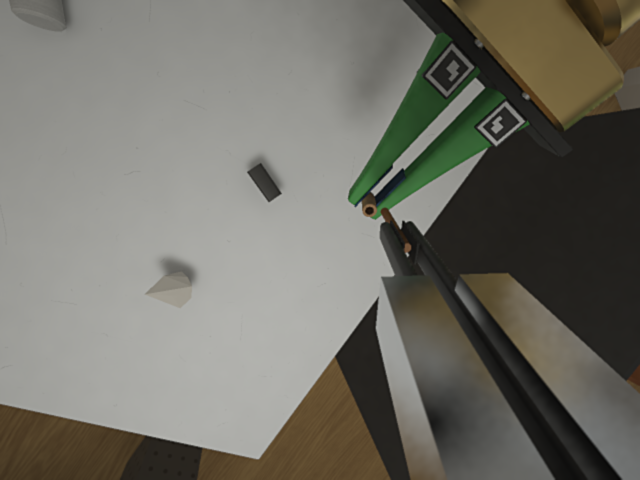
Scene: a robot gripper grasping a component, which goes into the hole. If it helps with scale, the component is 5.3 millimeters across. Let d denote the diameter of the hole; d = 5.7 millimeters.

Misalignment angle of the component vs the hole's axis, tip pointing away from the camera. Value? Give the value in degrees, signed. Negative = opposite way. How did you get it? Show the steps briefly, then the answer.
Tip at (384,211)
30 mm back along its center line: (396,232)
If it were straight, that would be at (390,235)
The difference has a component of 1.2 px towards the camera
At about 1.62 px/mm, that's 1.2 / 1.62 = 0.7 mm
Its rear end leans asin(0.7 / 30) = 1° that way, so its tip points away from the camera
Answer: 1
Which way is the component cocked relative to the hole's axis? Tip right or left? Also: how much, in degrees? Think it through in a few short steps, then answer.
Tip at (384,211)
30 mm back along its center line: (396,232)
If it were straight, that would be at (390,235)
The difference has a component of 6.3 px right
At about 1.95 px/mm, that's 6.3 / 1.95 = 3.2 mm
Its rear end leans asin(3.2 / 30) = 6° that way, so its tip points left
Answer: Left, 6°
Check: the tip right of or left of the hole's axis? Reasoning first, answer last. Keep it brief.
Tip at (384,211), hole at (369,210)
Gap along the axis ≈ 0.6 mm
Pushed straight in, it lands at (384,210)
Its miss has a component of 14.7 px right
Scale that way ≈ 1.6 px/mm
Offset = 14.7 / 1.6 = 9.2 mm
Answer: Right
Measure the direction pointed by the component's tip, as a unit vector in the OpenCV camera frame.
[0.00, -0.47, 0.88]
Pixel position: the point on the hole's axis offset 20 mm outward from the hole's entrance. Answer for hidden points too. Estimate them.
(371,225)
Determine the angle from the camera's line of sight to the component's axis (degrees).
25°
